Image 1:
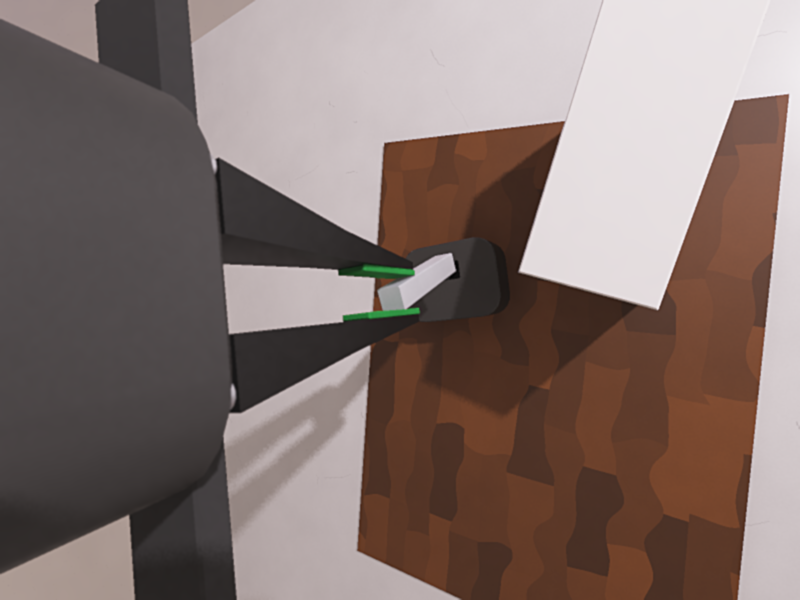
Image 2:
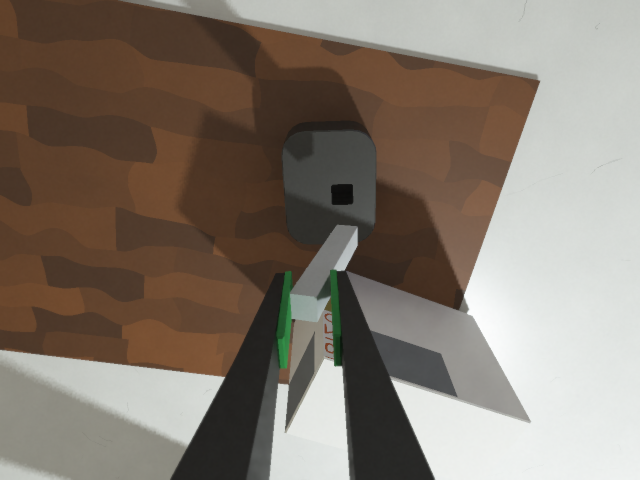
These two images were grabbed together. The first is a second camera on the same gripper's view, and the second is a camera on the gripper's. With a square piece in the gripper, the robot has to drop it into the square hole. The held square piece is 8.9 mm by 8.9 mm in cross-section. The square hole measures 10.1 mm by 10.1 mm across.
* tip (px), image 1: [444, 263]
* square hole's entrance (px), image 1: [450, 270]
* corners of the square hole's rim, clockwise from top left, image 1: [441, 262], [458, 259], [460, 278], [443, 280]
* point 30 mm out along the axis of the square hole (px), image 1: [428, 267]
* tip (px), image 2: [347, 235]
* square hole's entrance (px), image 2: [342, 194]
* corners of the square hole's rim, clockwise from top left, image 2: [331, 184], [353, 183], [353, 204], [331, 205]
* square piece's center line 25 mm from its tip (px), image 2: [330, 262]
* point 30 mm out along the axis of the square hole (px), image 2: [345, 219]
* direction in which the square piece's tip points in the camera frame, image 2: [0.28, -0.40, 0.88]
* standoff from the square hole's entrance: 0.0281 m
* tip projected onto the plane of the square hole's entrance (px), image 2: [343, 210]
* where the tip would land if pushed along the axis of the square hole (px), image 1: [464, 267]
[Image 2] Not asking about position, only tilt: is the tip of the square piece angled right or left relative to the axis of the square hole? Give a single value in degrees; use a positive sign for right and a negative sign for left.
17
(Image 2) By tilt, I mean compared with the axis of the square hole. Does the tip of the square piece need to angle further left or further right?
Further left
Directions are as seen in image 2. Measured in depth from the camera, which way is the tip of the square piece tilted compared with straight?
Away from the camera
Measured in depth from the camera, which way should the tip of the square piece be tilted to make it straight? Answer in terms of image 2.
Toward the camera
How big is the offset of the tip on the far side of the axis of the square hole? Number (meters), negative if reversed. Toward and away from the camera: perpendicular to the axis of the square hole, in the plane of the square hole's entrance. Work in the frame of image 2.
0.0080
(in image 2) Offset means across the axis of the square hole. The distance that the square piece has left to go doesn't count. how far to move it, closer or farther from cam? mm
closer, 8.0 mm
